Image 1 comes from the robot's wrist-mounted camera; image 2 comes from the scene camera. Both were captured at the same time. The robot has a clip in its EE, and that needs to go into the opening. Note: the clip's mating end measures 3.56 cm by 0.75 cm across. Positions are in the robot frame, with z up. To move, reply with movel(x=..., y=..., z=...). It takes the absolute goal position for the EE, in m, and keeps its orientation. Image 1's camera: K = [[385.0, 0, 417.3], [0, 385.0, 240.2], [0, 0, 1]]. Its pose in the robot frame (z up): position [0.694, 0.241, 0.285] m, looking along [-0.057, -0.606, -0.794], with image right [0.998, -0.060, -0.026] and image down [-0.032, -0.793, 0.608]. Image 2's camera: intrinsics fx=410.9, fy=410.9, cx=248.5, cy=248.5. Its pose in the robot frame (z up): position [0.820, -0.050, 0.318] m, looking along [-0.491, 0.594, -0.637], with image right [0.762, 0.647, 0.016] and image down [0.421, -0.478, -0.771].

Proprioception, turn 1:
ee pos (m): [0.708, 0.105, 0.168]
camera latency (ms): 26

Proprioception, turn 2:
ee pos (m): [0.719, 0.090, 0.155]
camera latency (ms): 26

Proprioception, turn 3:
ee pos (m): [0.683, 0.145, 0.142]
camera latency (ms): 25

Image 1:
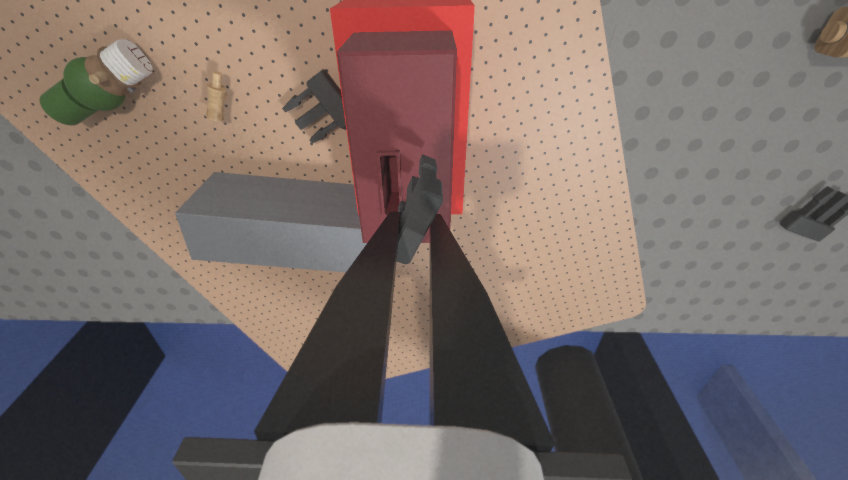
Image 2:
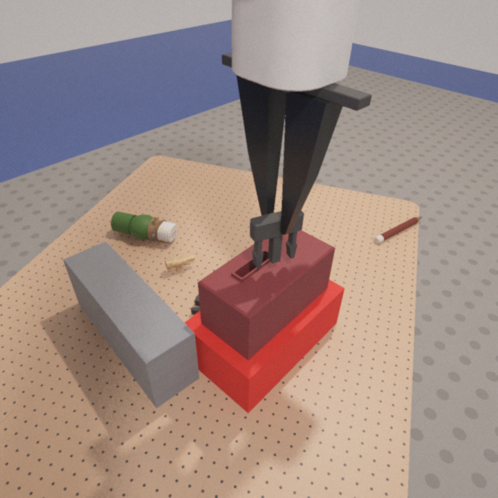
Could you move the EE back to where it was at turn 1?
movel(x=0.708, y=0.105, z=0.168)

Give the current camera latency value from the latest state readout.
25 ms
